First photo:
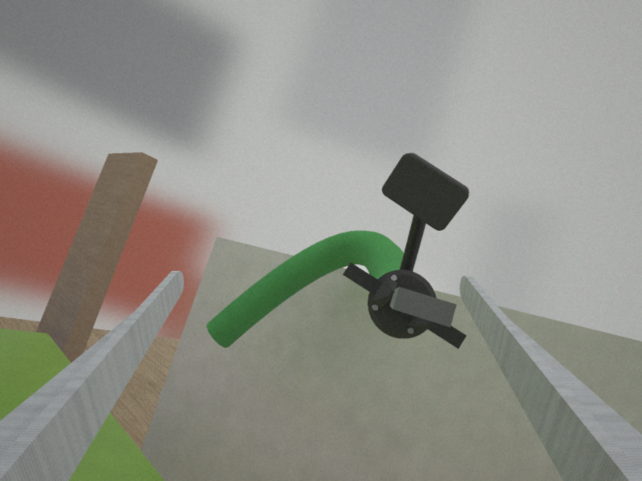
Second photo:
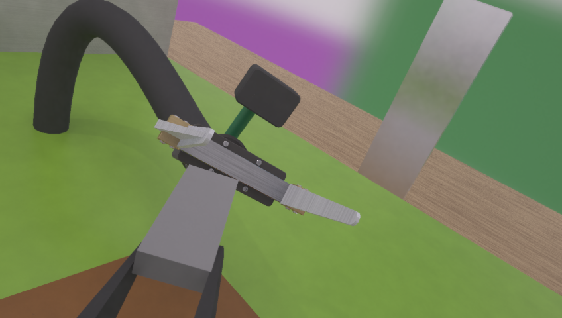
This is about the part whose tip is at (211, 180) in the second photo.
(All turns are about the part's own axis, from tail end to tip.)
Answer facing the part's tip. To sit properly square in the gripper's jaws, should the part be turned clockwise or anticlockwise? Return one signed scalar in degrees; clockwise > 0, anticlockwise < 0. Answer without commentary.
+15.6
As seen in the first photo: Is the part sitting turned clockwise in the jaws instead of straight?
No
